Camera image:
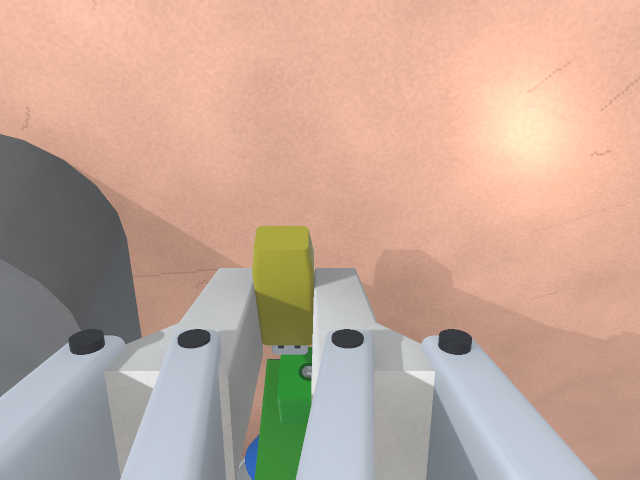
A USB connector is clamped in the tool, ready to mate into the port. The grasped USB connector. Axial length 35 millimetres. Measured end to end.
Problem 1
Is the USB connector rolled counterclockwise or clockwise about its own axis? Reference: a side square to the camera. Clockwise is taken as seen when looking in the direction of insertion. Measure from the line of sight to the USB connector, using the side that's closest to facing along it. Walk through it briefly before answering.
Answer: Across its leading end, its midline runs from (272, 350) to (307, 350)
Square to the camera, that would run from (272, 352) to (307, 349)
So it's rolled about 6° clockwise
=> clockwise
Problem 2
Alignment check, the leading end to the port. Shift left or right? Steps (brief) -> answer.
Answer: Leading end at (290, 350), port at (320, 371)
Gap along the axis ≈ 12.6 mm
Pushed straight in, it lands at (292, 380)
Its miss has a component of 28.2 px left
Scale that way ≈ 4.03 px/mm
Offset = 28.2 / 4.03 = 7.0 mm
=> right
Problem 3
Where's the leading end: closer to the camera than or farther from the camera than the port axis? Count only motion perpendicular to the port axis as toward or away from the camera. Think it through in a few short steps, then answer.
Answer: Leading end at (290, 350), port at (320, 371)
Gap along the axis ≈ 12.6 mm
Pushed straight in, it lands at (292, 380)
Its miss has a component of 6.9 px closer to the camera
Scale that way ≈ 3.57 px/mm
Offset = 6.9 / 3.57 = 1.9 mm
=> closer
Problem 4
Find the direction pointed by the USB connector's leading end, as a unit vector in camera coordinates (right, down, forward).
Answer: [0.00, 0.73, 0.69]
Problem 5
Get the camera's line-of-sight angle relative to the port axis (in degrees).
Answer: 32°
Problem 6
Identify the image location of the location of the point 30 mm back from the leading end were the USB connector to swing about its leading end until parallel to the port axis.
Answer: (283, 258)
